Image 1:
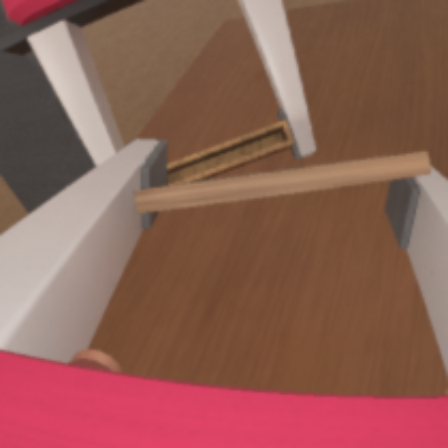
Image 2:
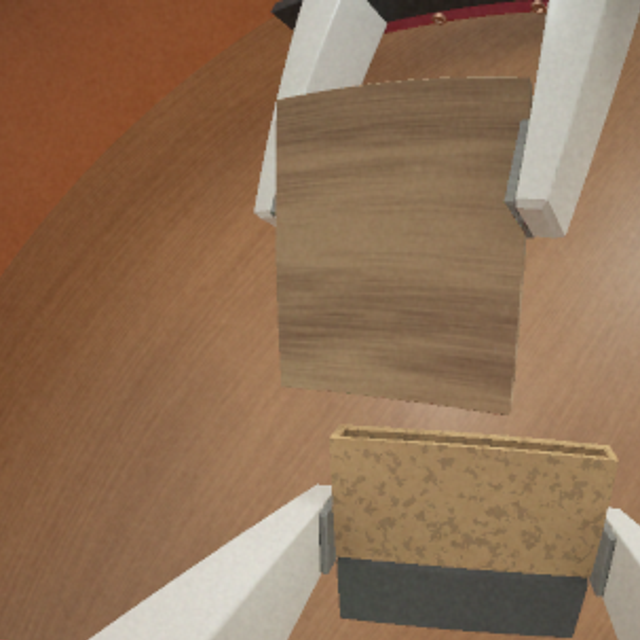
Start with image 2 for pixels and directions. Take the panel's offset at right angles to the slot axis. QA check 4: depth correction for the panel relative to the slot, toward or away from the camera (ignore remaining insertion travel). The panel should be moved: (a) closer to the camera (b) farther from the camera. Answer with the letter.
a

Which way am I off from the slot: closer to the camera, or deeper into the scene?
Deeper into the scene.

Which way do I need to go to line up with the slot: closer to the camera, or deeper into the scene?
Closer to the camera.

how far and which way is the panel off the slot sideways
20.6 mm left

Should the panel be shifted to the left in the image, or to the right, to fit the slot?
It should be shifted to the right.

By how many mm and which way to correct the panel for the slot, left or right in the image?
20.6 mm right
